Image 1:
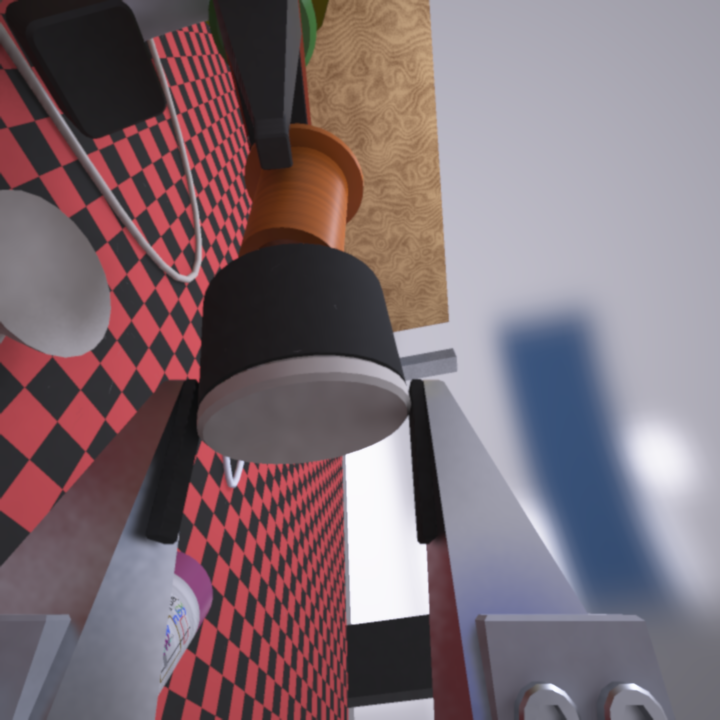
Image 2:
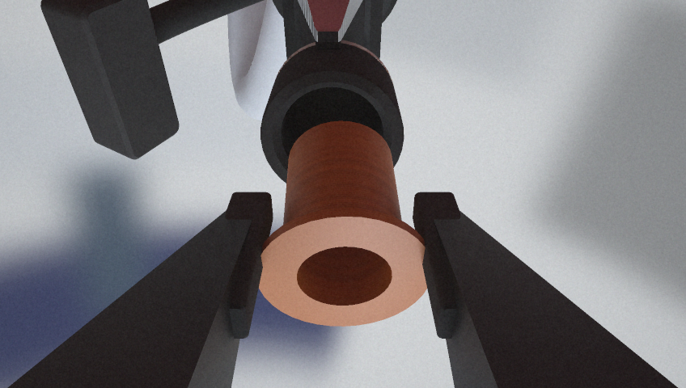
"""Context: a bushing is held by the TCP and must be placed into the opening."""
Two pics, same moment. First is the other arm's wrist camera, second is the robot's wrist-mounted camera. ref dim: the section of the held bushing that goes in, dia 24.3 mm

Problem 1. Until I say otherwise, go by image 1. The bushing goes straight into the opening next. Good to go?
No. Tilt the bushing's back end 11 deg left, pivoting on its leading end. Shift the bushing 2 mm towards the camera. Then push it straight in.
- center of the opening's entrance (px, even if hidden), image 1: (296,309)
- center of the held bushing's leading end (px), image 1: (290,269)
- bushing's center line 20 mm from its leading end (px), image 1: (300,214)
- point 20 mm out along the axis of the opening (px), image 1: (289,244)
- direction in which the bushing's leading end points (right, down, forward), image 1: [-0.03, 0.84, -0.54]
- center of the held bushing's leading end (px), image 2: (340,163)
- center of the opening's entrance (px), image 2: (332,139)
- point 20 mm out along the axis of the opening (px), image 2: (330,178)
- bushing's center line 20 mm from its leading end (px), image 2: (342,225)
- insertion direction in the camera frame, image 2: [0.00, -0.53, 0.85]
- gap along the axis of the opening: 14 mm
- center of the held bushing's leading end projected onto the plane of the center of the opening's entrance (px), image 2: (340,137)
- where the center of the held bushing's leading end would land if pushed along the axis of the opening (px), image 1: (295,316)
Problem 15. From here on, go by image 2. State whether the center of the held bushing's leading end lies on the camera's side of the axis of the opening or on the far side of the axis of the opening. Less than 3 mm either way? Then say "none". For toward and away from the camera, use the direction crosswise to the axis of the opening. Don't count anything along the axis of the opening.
none
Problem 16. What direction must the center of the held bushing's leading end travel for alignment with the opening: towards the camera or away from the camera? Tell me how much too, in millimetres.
1 mm away
